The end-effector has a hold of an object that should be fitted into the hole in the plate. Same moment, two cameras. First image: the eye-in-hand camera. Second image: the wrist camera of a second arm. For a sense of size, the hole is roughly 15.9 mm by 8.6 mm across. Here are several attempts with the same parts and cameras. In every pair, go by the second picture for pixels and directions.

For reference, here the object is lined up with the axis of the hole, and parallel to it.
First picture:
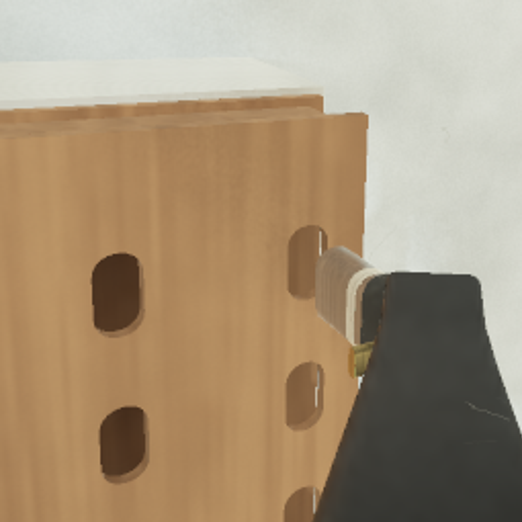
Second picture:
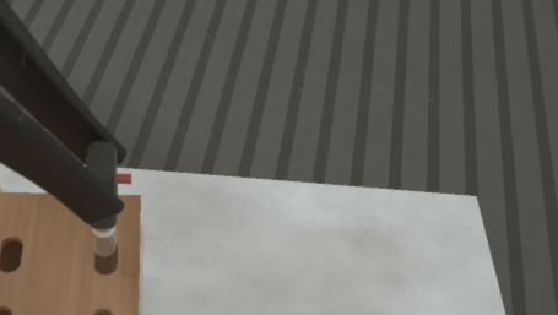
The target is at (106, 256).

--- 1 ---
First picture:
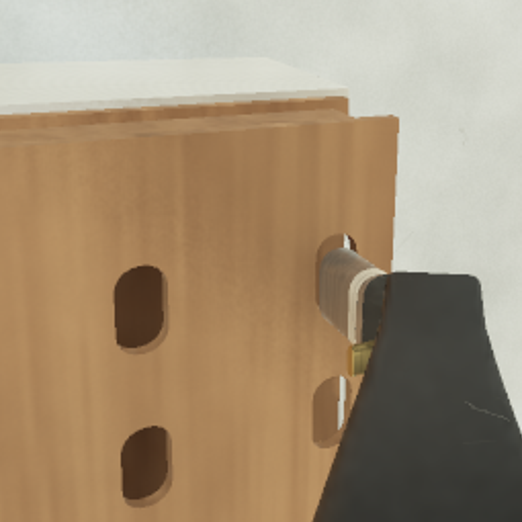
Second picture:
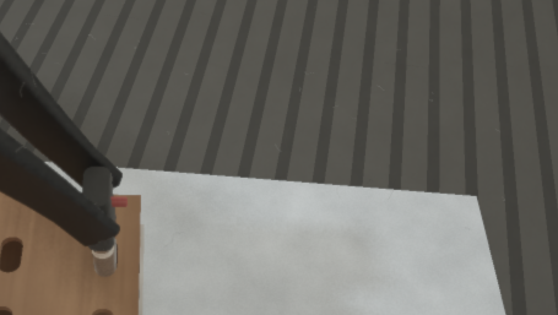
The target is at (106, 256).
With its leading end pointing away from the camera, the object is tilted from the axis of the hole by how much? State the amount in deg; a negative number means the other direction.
-1.0
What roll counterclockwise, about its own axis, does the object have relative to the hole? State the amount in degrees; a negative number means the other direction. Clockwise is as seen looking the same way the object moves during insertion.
-0.5
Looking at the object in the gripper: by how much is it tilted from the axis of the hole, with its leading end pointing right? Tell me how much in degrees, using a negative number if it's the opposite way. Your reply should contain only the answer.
2.6
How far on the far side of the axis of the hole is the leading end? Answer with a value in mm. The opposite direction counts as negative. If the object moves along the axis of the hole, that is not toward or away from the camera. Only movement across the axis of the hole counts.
-2.0
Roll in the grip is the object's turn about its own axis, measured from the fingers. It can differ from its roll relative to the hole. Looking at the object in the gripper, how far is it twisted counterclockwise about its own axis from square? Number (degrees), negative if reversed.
-0.5
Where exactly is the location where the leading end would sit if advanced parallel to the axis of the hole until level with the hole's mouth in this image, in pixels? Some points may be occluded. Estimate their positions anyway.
(106, 261)

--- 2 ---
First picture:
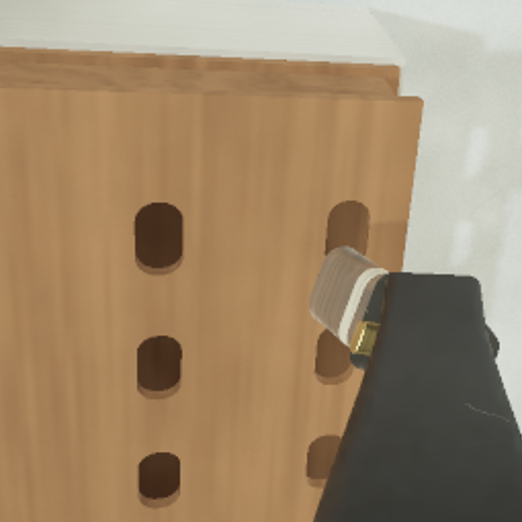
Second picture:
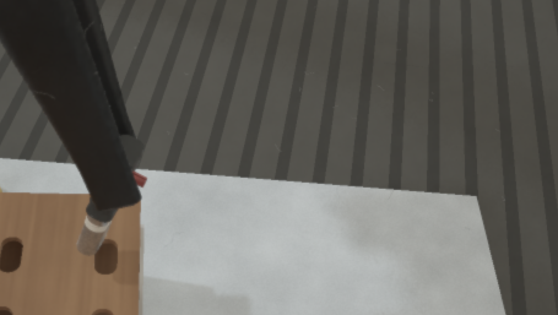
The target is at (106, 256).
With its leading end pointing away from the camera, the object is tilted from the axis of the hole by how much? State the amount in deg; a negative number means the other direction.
-7.6
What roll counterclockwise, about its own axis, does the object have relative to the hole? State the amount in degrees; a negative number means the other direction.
-20.9
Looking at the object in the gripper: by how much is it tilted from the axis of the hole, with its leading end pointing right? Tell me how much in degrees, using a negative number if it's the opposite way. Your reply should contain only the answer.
-17.9
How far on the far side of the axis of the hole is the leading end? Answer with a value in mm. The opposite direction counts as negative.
-2.0
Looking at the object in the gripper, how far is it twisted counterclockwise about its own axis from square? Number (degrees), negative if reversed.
-20.9
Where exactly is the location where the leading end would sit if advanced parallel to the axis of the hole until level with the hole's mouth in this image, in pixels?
(92, 262)

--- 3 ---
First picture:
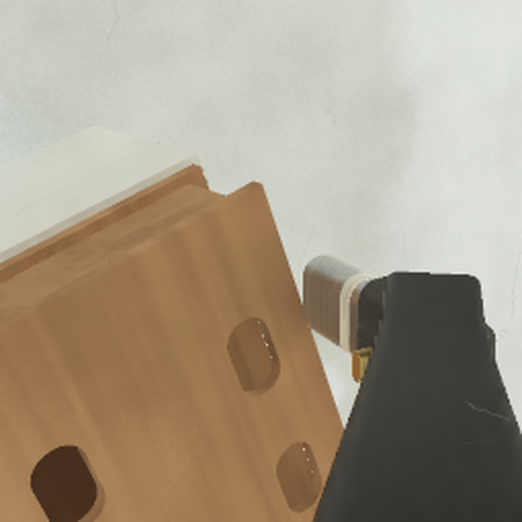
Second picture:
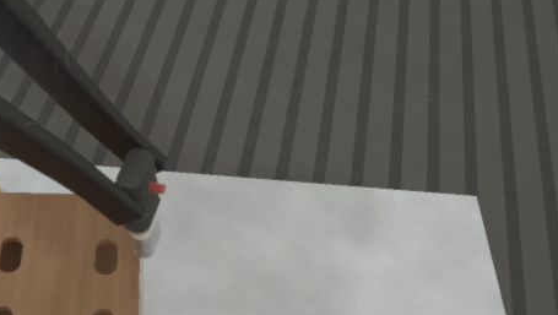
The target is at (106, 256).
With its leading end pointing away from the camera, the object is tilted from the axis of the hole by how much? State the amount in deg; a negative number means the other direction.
-0.3
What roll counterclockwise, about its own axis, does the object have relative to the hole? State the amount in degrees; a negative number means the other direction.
-18.2
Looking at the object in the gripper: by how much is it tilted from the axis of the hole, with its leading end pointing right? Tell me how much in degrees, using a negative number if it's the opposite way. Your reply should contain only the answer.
6.9
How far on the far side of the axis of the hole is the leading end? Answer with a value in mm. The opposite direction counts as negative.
4.6
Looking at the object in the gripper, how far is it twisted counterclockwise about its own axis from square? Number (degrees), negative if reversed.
-0.1
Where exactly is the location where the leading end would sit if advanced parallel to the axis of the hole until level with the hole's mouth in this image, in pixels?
(147, 245)
